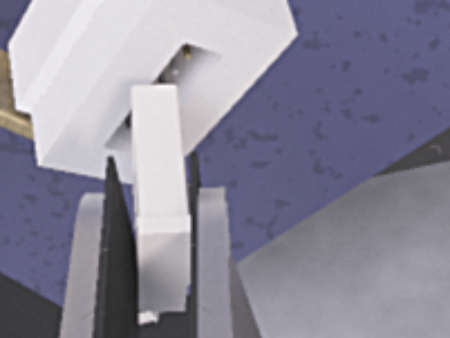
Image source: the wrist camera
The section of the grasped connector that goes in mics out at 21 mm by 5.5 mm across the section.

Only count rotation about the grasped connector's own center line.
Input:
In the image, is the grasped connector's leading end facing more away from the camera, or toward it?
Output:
away
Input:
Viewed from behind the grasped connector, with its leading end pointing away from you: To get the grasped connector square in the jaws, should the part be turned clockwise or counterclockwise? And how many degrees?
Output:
8.3 degrees counterclockwise
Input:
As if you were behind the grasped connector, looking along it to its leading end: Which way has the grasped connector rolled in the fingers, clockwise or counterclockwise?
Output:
clockwise
